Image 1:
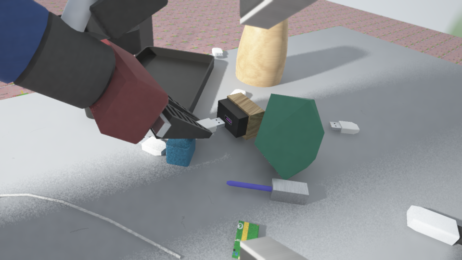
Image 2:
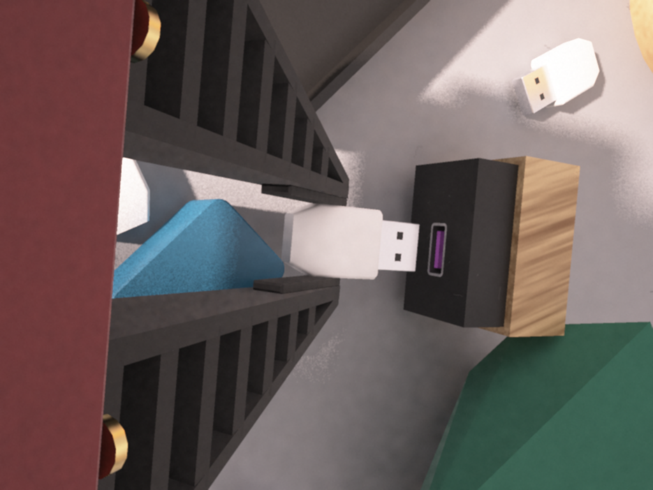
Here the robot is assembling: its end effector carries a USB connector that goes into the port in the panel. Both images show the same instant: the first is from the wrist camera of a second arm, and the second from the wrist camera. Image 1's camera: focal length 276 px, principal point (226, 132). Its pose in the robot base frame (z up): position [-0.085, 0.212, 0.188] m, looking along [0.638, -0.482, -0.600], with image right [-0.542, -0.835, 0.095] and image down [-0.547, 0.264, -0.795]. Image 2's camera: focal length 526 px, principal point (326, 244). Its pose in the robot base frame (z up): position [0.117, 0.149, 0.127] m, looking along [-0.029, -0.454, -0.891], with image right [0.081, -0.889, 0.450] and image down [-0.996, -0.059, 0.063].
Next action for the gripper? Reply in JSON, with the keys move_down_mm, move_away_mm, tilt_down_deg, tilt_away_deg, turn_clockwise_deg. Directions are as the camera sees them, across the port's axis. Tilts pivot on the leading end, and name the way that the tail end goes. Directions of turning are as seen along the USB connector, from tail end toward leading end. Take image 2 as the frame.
{"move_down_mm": 0.1, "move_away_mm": -0.1, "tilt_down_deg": 0, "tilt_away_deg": 0, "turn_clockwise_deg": 0}
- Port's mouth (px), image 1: (228, 120)
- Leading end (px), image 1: (222, 121)
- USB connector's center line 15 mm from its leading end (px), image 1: (210, 125)
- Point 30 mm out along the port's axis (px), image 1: (204, 126)
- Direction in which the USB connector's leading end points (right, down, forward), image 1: [0.84, -0.26, 0.48]
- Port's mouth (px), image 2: (437, 249)
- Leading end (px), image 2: (412, 247)
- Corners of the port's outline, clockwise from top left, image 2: (433, 225), (445, 225), (441, 274), (429, 272)
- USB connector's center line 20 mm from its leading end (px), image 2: (343, 242)
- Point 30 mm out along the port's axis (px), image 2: (335, 242)
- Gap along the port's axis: 7.8 mm
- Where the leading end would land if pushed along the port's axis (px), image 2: (437, 249)
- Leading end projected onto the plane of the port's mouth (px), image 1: (228, 120)
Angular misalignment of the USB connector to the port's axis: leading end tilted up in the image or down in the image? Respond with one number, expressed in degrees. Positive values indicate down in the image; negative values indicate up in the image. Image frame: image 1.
0
